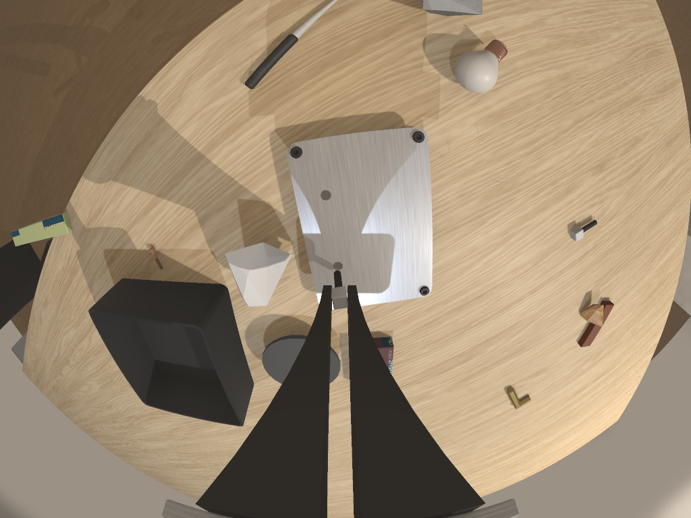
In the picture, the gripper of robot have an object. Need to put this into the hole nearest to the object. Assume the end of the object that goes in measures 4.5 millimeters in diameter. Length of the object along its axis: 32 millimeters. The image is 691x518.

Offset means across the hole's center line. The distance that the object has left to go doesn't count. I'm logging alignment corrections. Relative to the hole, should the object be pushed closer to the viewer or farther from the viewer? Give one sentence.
It should be pushed closer to the viewer.

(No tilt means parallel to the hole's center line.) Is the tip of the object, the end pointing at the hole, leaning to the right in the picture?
No

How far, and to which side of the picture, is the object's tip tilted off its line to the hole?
3° to the left

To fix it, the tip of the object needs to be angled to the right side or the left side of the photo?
It needs to be angled to the right side.
